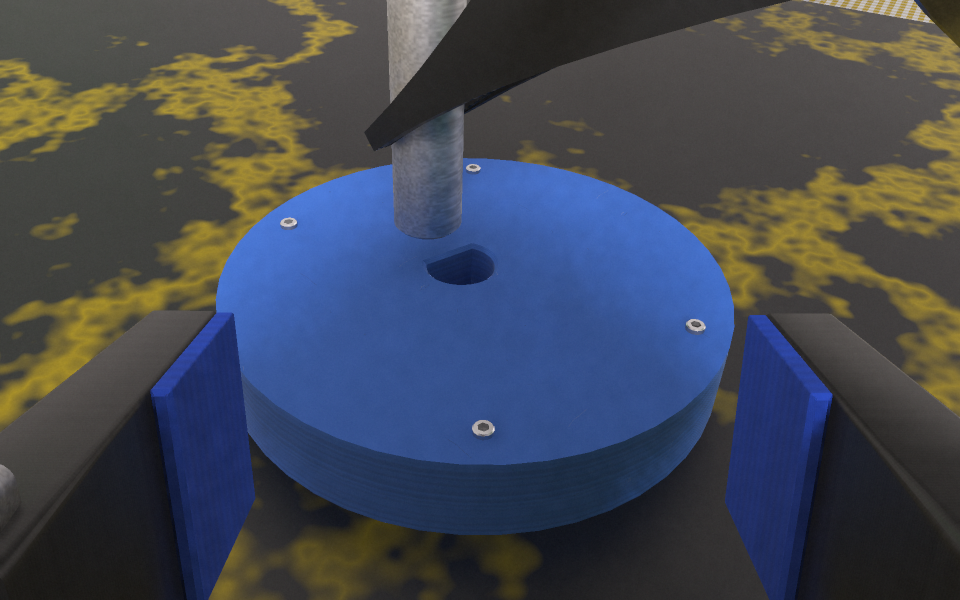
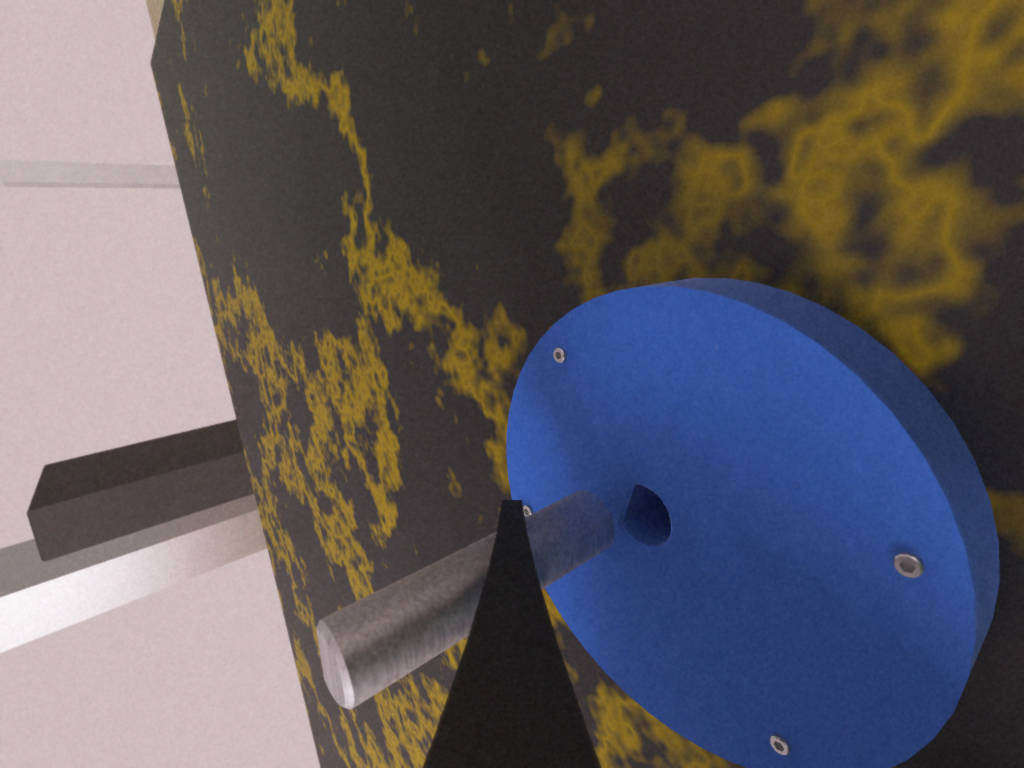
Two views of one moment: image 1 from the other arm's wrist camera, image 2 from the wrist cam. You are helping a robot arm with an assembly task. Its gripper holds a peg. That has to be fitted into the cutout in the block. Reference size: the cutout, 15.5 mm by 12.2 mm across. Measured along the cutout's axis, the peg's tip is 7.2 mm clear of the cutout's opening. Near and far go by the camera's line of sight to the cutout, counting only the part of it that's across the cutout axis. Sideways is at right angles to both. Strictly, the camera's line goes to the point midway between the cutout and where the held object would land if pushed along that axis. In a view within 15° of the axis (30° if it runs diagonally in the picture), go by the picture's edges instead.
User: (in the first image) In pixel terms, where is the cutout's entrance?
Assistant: [460, 262]

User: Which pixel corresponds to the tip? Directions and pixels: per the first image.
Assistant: [427, 223]

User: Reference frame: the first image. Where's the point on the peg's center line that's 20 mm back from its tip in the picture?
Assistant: [427, 142]

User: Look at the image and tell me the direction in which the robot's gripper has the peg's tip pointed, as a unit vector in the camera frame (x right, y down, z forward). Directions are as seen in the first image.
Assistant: [-0.03, 0.80, 0.60]

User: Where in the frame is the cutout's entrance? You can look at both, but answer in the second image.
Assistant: [640, 516]

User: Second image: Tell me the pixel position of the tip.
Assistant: [593, 518]

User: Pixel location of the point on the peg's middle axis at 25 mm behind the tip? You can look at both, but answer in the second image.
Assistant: [515, 561]

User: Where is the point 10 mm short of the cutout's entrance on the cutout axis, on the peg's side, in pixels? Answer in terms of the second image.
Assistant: [614, 532]

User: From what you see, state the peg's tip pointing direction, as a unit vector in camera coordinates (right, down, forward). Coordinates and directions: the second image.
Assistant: [0.76, -0.22, 0.61]

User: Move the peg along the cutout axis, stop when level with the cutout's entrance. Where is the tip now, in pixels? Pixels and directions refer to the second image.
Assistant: [611, 507]

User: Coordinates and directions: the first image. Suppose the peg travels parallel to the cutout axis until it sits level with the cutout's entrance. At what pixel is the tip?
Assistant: [427, 250]

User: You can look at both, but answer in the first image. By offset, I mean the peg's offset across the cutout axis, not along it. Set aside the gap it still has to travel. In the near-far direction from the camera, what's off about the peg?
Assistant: It's too far from the camera.

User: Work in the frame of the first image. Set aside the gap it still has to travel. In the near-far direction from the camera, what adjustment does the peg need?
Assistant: Move it nearer the camera.

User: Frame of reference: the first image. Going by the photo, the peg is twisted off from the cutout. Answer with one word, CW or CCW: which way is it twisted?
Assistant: CCW

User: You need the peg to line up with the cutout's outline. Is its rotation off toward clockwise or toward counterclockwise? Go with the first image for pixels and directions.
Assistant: It's off toward counterclockwise.
